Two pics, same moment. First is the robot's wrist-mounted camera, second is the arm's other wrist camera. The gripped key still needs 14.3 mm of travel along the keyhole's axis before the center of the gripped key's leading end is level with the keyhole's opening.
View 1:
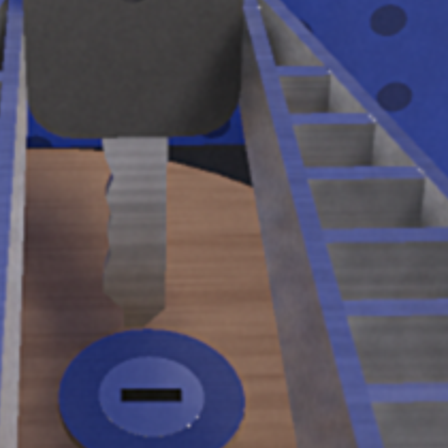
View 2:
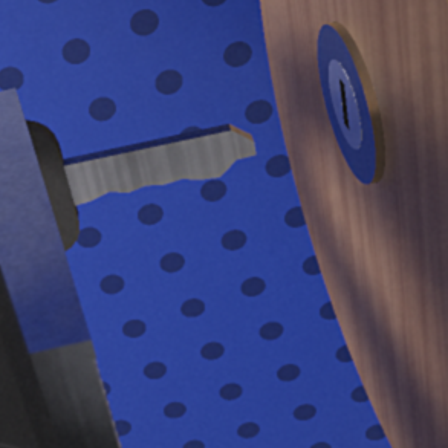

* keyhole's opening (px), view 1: (151, 395)
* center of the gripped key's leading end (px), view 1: (133, 322)
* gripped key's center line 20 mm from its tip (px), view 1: (133, 192)
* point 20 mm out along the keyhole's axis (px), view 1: (153, 281)
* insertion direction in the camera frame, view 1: [0.02, 0.87, 0.50]
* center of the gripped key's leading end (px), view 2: (253, 144)
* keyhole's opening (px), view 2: (344, 104)
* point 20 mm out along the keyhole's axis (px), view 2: (212, 136)
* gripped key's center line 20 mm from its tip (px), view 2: (124, 171)
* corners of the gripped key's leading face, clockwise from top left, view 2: (251, 134), (254, 141), (256, 154), (253, 147)
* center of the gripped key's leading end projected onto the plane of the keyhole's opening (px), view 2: (348, 121)
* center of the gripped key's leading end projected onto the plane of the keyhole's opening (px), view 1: (132, 401)
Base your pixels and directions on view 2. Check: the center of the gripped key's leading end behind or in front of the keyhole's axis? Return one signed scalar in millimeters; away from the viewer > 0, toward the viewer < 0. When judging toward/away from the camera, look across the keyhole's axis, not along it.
0
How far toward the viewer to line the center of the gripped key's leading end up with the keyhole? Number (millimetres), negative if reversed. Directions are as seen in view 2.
0
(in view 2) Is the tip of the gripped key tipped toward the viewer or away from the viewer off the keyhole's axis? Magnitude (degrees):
3° toward
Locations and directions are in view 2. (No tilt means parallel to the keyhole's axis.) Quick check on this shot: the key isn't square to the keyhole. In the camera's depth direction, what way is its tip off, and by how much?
Toward the camera, 3°
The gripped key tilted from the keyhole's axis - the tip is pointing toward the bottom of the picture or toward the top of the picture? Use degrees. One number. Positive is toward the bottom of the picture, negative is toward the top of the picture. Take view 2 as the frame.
+2
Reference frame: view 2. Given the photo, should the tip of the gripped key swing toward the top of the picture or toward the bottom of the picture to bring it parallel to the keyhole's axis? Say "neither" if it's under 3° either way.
neither
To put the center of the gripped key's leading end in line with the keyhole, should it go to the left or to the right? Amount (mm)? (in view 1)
2 mm right
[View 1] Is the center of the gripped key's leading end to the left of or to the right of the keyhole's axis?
left
